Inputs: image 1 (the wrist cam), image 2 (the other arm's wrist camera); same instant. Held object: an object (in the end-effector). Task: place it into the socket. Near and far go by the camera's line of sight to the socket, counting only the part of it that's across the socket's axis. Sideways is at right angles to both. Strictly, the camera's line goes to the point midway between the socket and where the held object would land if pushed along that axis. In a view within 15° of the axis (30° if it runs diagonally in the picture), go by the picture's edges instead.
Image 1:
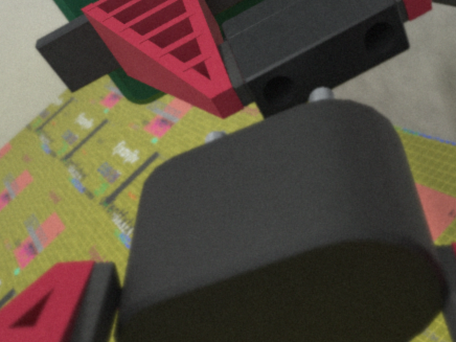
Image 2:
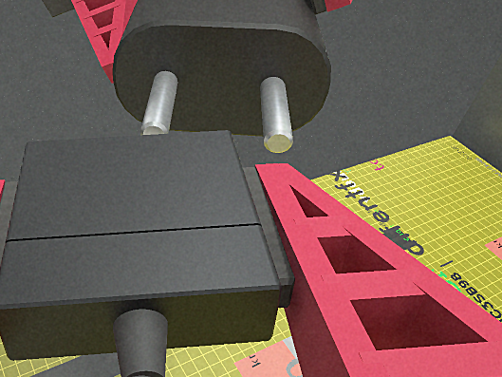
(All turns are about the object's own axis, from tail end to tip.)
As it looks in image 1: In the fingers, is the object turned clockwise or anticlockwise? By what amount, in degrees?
23° anticlockwise
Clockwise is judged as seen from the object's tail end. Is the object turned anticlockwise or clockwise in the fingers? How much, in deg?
23° anticlockwise
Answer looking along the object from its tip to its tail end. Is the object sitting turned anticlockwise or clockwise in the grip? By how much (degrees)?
23° clockwise
